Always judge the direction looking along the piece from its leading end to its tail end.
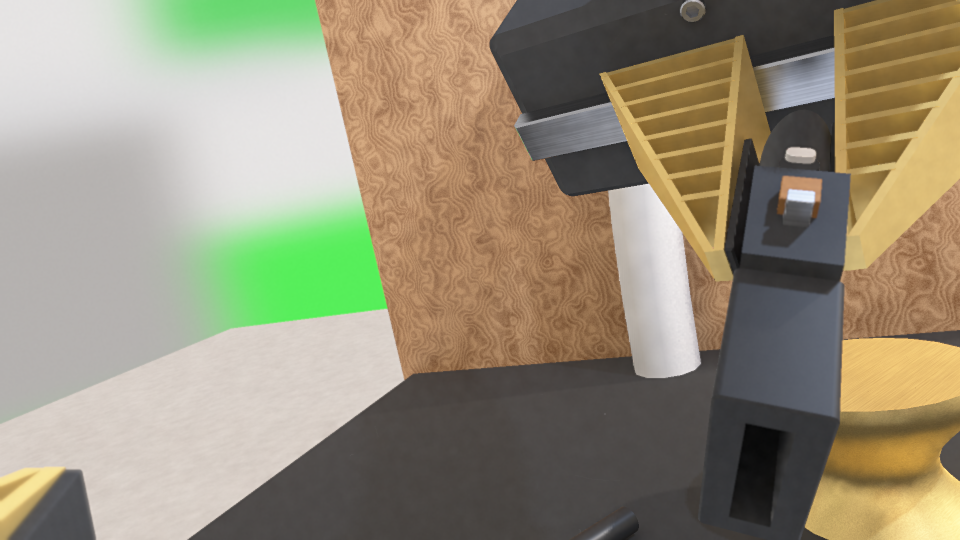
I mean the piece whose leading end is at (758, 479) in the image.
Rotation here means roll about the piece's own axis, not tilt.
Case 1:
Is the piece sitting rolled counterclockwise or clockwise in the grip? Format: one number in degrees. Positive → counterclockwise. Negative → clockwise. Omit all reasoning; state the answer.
-19
